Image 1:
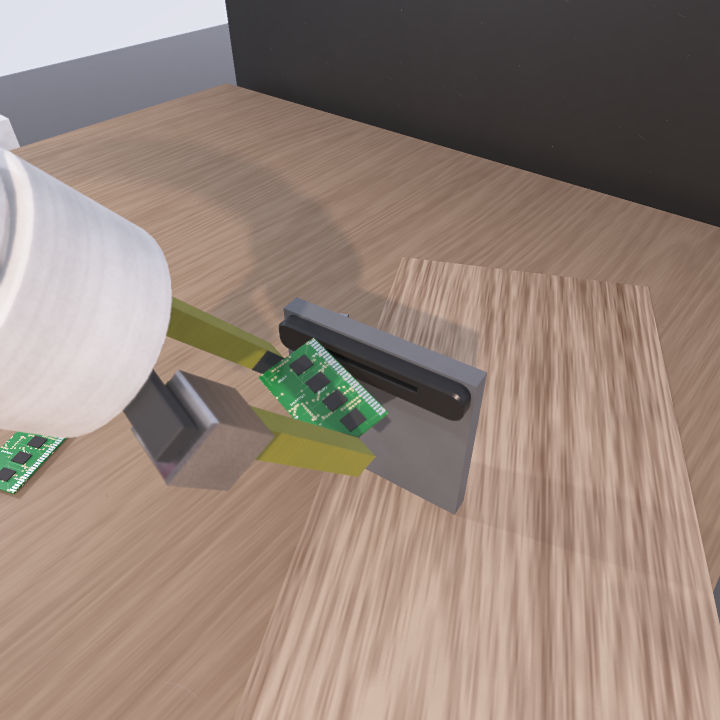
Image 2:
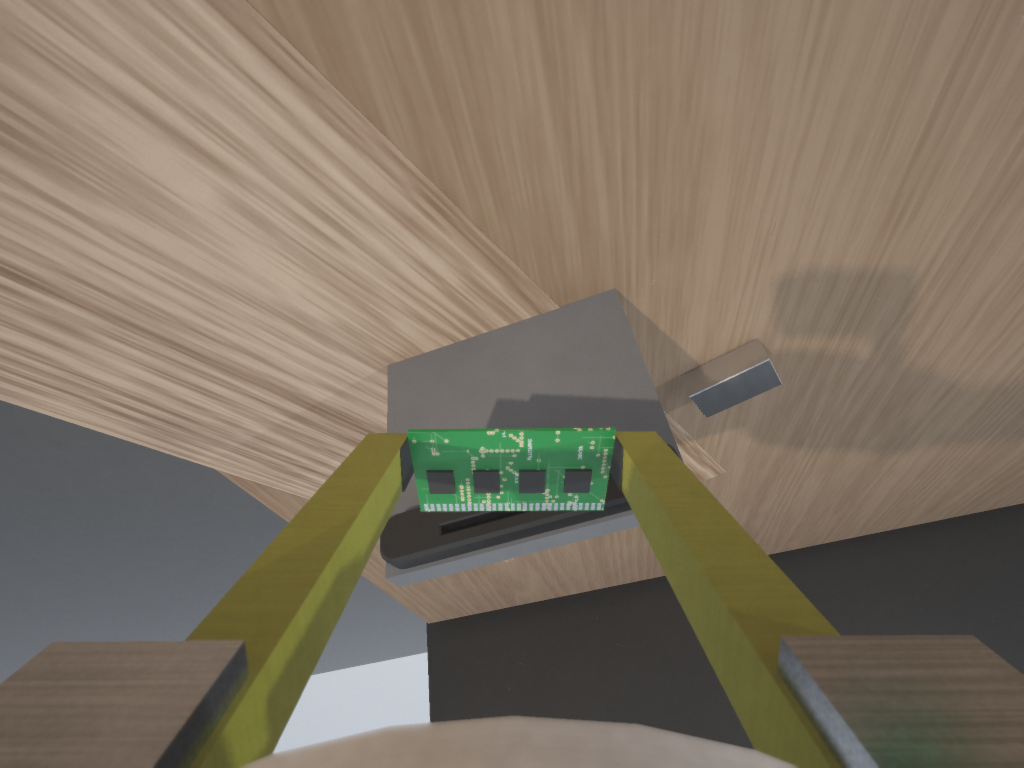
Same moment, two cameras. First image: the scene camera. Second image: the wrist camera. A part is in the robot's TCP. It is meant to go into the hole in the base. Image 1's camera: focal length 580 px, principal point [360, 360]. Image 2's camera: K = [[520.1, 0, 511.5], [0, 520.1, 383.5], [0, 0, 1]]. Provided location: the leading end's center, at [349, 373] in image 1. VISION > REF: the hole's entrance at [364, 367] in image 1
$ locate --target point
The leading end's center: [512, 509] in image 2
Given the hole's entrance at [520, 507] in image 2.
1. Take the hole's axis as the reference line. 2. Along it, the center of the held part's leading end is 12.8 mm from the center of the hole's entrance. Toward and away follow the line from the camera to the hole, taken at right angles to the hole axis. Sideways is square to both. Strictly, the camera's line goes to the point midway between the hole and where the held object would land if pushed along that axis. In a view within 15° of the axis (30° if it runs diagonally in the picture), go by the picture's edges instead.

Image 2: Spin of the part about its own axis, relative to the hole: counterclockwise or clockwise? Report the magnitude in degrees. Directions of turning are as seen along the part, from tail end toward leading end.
clockwise, 5°
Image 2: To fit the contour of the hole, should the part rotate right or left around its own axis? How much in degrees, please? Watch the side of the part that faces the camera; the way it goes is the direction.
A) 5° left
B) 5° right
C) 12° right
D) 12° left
B
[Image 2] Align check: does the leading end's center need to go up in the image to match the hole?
yes
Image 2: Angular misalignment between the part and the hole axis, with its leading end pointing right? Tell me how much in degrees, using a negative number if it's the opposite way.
-17
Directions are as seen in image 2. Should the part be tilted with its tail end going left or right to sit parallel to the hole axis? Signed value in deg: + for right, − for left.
-17
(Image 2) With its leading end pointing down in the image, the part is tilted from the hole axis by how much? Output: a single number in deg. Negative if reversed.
17
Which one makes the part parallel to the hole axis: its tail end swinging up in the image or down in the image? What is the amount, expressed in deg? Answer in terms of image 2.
down, 17°
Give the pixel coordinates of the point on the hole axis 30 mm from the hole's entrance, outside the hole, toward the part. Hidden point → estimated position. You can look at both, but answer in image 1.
[330, 403]
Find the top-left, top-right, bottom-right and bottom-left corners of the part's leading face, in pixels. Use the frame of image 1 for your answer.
[314, 338], [387, 410], [387, 412], [315, 340]
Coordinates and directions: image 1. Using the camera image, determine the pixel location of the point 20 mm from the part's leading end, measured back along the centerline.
[317, 397]
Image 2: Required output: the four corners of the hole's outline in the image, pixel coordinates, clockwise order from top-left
[440, 525], [603, 480], [605, 489], [440, 533]
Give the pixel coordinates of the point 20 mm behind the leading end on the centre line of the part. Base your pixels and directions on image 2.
[511, 467]
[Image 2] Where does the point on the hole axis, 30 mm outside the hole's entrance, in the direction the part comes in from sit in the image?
[491, 471]
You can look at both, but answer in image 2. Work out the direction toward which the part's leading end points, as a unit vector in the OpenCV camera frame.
[0.00, 0.79, 0.61]
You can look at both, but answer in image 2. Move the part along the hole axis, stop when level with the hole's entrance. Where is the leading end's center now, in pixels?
[523, 523]
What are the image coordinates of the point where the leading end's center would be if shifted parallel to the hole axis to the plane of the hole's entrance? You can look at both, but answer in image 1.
[363, 359]
